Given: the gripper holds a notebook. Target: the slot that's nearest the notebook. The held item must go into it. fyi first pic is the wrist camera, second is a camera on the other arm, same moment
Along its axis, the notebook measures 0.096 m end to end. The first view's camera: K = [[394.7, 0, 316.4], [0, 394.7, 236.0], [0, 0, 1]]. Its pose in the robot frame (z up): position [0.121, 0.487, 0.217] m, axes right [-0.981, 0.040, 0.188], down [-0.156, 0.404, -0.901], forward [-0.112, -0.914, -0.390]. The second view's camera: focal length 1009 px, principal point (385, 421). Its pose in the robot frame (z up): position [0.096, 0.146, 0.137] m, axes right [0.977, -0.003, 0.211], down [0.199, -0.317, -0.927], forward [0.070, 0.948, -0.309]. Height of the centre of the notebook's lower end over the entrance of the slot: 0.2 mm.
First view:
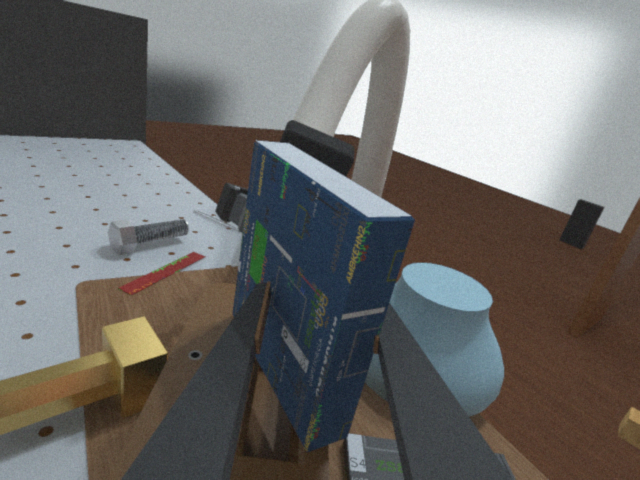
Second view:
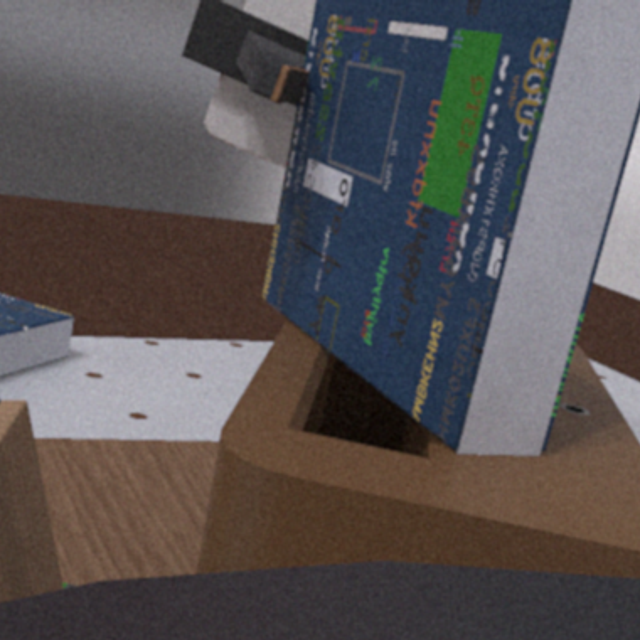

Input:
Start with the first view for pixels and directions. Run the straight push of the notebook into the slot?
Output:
Not yet. Roll the notebook 29 degrees clockwise, as seen from its upper end. Then slide it straight in.

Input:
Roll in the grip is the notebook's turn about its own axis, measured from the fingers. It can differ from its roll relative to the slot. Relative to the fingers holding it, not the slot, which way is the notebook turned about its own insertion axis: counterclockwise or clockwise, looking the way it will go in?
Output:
Counterclockwise
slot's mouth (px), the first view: (281, 367)
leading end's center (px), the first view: (280, 367)
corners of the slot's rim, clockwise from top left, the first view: (269, 309), (305, 315), (299, 459), (242, 451)
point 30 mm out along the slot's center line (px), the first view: (291, 315)
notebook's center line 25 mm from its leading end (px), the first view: (289, 324)
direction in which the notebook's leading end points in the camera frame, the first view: [-0.19, 0.90, 0.39]
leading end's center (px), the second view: (380, 366)
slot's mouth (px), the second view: (379, 366)
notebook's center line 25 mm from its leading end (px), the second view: (408, 243)
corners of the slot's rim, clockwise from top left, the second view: (344, 309), (429, 327), (432, 455), (301, 427)
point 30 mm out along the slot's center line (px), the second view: (412, 218)
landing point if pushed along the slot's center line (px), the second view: (380, 366)
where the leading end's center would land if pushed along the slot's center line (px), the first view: (280, 367)
